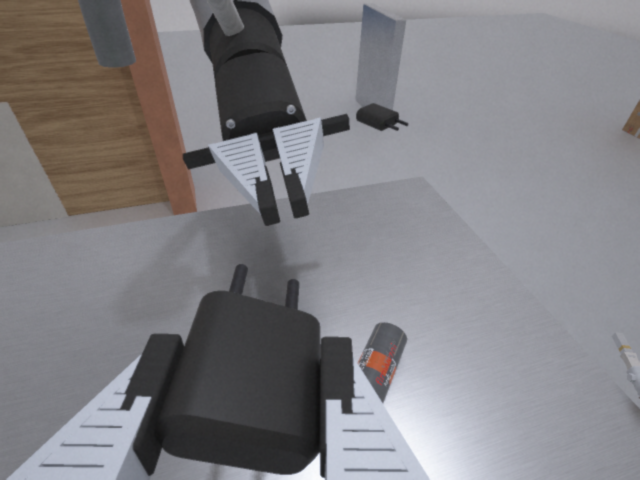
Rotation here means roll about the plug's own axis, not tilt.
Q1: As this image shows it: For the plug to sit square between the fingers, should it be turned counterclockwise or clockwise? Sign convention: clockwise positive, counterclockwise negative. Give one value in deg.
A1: -20
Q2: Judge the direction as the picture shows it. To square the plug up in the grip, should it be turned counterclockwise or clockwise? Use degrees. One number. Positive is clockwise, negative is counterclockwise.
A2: -20
